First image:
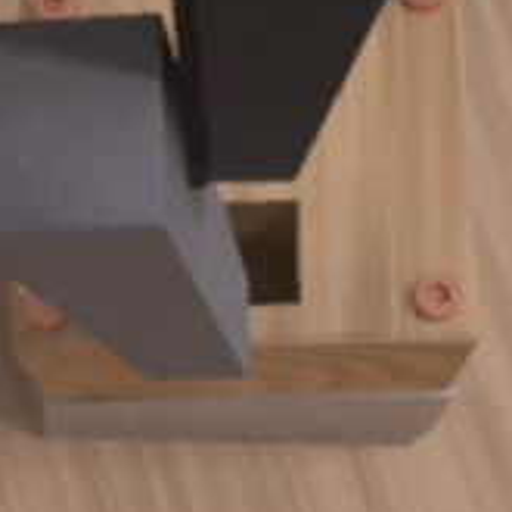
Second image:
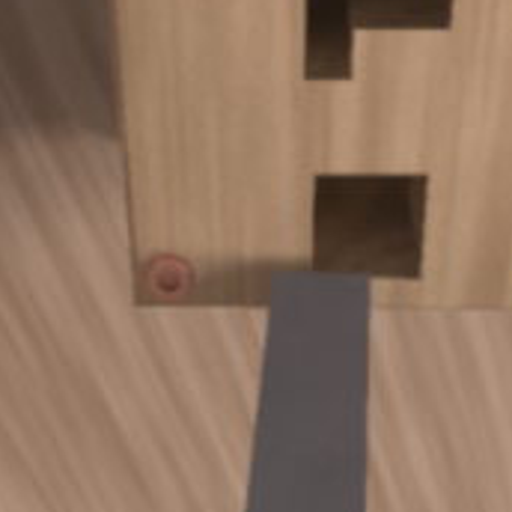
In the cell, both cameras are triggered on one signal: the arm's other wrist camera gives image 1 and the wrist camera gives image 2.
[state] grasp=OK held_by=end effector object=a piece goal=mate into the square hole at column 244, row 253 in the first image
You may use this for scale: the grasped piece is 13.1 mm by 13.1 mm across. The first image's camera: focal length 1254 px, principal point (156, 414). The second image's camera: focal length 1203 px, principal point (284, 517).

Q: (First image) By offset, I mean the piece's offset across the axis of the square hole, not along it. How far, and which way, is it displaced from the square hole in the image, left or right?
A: 7.5 mm left
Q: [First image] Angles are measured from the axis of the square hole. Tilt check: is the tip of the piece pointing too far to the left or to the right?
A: right
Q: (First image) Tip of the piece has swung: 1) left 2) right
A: 2
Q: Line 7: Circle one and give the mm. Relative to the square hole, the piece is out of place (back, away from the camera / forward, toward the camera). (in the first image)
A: Forward, toward the camera, 10.5 mm
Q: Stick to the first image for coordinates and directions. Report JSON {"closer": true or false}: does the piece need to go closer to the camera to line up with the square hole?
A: {"closer": false}
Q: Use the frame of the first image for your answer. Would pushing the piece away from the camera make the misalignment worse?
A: No
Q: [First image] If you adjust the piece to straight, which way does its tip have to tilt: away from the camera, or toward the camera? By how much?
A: Toward the camera, 7 degrees
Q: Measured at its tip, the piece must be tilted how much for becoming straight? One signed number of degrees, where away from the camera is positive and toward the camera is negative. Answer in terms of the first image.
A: -7°
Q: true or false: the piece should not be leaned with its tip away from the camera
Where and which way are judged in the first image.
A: true
